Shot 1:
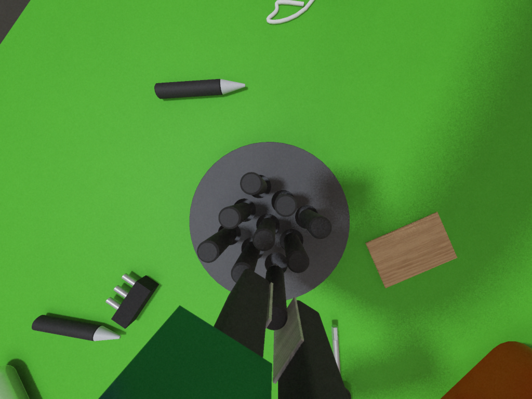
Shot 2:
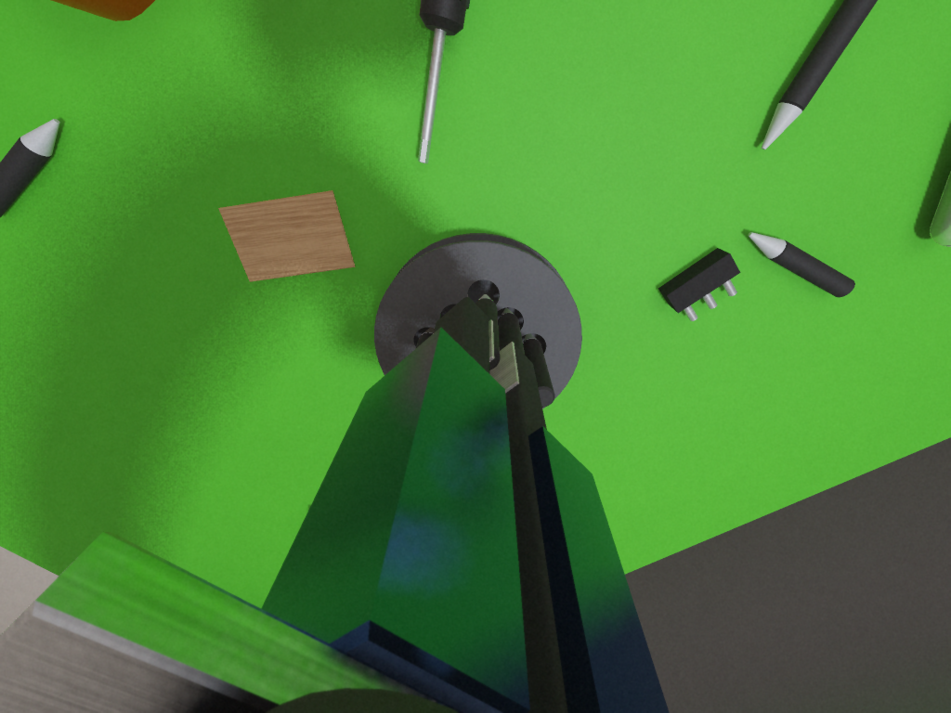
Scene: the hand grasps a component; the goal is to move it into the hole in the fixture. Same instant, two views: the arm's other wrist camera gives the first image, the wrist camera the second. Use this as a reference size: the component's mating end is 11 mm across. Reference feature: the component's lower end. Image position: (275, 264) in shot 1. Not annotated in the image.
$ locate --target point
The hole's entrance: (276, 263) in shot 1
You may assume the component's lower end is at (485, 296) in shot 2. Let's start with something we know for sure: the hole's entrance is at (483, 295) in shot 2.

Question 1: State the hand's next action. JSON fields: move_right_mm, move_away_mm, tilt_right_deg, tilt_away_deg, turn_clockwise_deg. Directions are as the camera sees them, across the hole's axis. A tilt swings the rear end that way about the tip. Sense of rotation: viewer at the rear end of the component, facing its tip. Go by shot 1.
{"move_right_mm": 0.9, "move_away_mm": -0.2, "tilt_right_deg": 0, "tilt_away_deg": 0, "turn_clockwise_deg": 0}
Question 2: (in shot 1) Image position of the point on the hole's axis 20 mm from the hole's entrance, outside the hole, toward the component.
(276, 273)
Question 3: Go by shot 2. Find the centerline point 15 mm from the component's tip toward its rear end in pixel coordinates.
(485, 306)
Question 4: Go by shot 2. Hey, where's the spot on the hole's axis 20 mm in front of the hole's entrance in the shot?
(483, 308)
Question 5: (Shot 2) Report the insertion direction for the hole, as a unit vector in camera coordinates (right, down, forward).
[0.00, -0.47, 0.88]
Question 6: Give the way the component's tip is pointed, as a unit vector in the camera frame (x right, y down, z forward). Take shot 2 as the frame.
[0.00, -0.47, 0.88]
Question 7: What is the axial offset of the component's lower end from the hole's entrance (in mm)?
1
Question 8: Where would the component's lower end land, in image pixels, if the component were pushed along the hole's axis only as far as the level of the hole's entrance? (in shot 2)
(485, 295)
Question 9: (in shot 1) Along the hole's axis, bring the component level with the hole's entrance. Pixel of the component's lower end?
(275, 264)
